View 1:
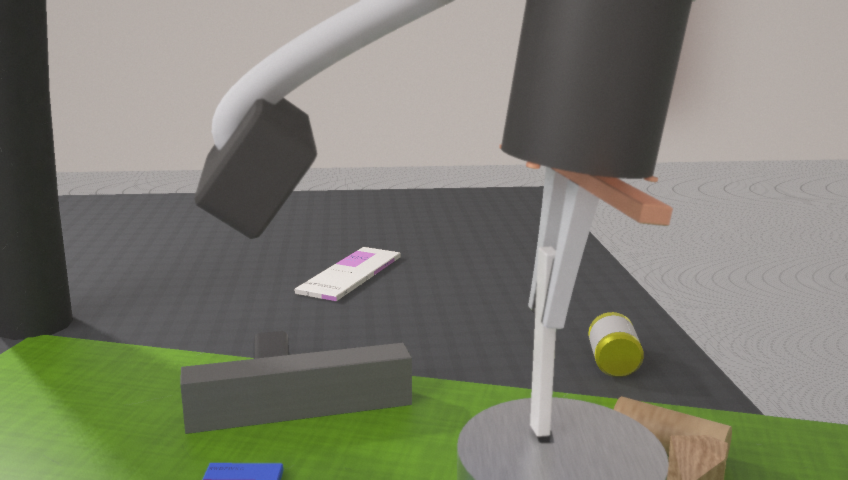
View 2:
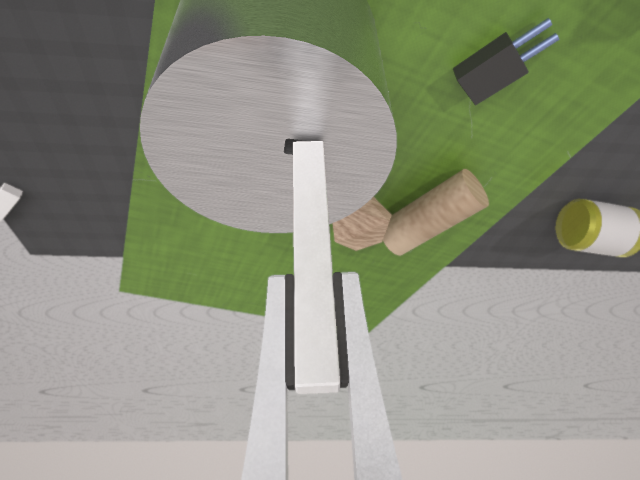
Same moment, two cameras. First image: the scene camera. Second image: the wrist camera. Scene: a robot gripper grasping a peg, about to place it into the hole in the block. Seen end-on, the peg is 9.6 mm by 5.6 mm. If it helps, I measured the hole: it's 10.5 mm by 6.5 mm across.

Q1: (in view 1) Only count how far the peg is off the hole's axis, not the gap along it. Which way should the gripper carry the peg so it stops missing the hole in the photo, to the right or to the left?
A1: It should carry it to the right.
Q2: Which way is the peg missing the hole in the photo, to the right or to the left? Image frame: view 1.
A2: It's missing it to the left.
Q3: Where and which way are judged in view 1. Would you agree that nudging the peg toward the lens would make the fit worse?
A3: No
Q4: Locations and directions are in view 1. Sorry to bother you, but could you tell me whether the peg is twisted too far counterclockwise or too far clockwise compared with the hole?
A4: Counterclockwise
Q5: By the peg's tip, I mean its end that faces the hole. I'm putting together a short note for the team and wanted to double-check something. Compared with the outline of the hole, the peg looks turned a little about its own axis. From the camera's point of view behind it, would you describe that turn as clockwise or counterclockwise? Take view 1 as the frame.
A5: Counterclockwise
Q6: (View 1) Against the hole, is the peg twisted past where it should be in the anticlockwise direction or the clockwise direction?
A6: anticlockwise
